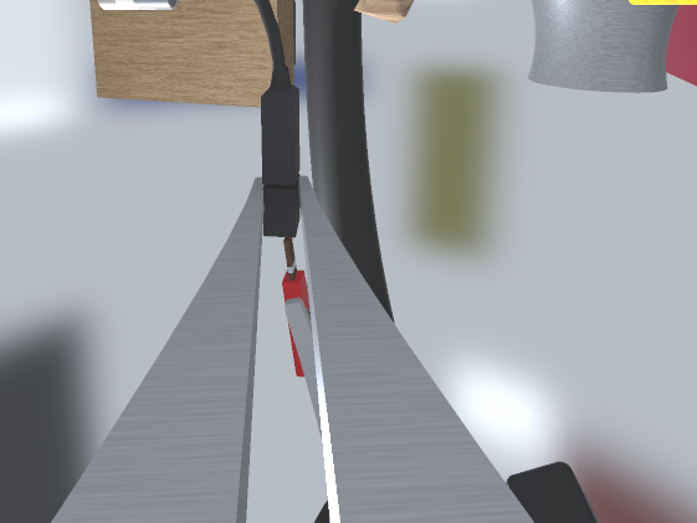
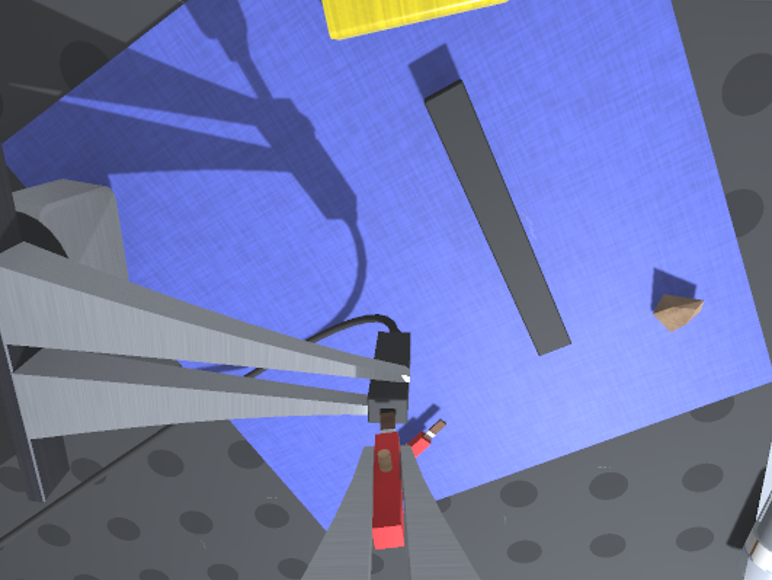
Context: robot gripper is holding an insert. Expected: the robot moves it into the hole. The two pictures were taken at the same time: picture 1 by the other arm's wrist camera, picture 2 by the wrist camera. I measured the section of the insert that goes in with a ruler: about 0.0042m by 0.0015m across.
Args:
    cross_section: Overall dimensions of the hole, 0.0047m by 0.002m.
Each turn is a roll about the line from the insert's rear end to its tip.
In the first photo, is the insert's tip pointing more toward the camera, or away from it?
Toward

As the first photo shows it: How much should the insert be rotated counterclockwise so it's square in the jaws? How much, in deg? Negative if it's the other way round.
7

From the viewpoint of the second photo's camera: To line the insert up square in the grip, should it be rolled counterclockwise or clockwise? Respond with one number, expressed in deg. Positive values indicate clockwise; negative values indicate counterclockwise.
7
